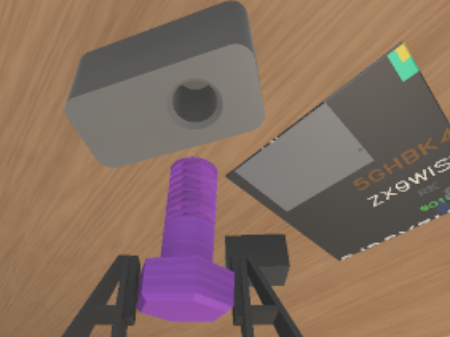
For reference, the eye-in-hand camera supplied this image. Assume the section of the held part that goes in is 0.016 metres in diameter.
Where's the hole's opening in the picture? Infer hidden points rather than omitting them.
(194, 105)

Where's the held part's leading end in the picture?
(194, 171)

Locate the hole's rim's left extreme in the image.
(172, 105)

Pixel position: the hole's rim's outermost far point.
(194, 125)

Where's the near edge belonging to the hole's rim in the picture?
(195, 83)

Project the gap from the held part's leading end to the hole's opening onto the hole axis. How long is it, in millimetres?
37.5 mm

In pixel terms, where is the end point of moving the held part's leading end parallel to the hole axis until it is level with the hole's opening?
(194, 102)

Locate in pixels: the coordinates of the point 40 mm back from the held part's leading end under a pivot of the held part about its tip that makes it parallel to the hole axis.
(193, 276)

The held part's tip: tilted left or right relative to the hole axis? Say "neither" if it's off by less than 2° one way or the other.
right

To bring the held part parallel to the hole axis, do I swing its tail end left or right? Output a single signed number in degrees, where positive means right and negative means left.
+4

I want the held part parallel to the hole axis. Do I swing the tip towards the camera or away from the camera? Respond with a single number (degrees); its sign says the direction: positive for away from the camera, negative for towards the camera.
+11

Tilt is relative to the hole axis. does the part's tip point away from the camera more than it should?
no

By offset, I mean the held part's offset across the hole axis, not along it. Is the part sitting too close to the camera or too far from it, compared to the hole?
Too close
